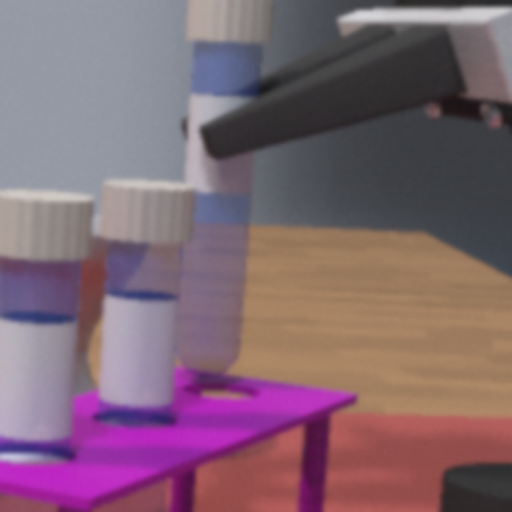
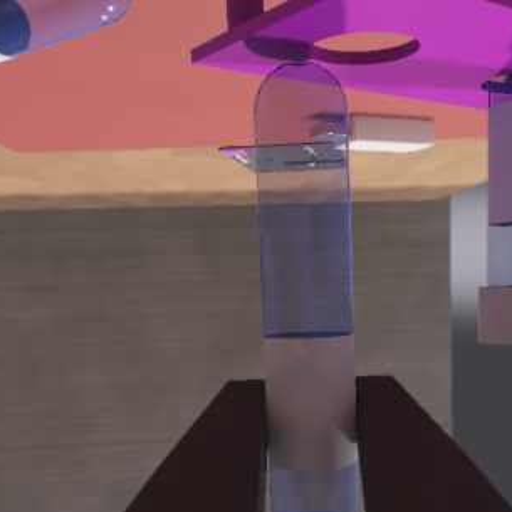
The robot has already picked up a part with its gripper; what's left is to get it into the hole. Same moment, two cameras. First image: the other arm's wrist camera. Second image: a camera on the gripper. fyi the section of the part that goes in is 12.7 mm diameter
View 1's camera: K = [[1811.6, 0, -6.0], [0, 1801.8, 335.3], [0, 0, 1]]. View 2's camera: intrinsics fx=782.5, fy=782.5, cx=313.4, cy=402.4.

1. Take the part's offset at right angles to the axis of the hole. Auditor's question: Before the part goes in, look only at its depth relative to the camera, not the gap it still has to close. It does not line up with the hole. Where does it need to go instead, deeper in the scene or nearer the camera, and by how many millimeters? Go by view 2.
Nearer the camera, 1.1 mm

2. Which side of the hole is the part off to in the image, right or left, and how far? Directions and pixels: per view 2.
Left, 8.6 mm
